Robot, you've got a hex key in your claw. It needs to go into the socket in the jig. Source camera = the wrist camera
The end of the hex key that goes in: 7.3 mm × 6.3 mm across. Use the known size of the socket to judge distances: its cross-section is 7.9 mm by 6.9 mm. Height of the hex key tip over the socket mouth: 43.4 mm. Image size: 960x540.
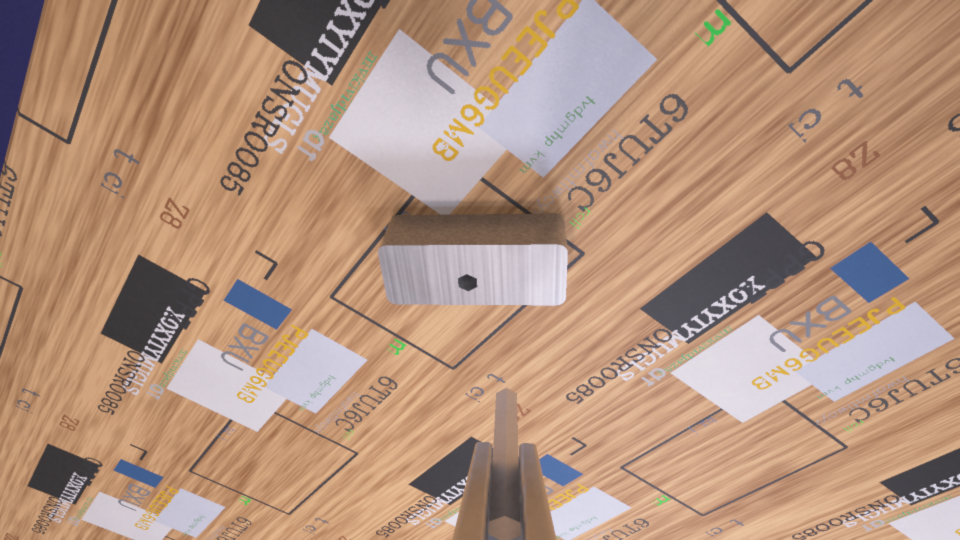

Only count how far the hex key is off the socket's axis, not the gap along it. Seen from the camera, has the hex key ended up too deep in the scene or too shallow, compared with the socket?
Too deep
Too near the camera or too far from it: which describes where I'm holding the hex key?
Too far from it.
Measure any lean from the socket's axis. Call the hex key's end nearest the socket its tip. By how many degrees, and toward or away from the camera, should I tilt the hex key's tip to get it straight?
22 degrees, toward the camera.
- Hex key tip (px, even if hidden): (506, 397)
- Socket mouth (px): (467, 282)
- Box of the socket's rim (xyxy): [457, 274, 477, 290]
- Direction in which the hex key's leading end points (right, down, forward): [0.05, -0.25, 0.97]
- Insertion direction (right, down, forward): [0.08, -0.59, 0.80]
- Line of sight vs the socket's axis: 38°
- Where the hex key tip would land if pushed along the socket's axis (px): (510, 306)
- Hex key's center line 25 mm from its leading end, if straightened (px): (502, 469)
